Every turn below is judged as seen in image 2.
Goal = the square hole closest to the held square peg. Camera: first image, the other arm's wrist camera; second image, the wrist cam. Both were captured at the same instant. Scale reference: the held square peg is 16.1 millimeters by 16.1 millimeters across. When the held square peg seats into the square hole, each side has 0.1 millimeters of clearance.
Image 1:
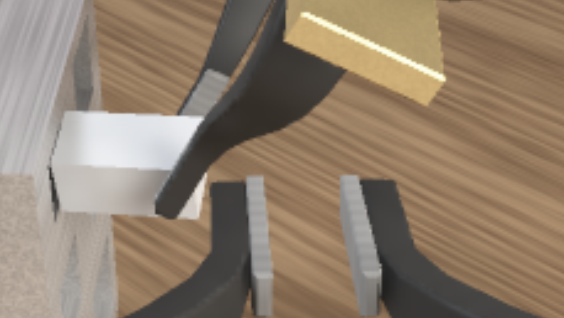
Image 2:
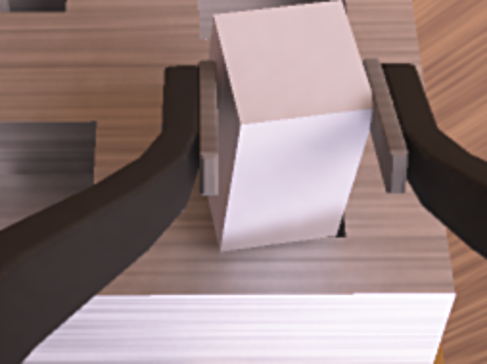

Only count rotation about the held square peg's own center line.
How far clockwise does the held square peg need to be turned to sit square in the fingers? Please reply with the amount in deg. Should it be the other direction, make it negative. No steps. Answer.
10.4
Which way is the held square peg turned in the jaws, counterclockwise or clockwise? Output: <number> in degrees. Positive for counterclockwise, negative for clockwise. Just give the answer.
10.4
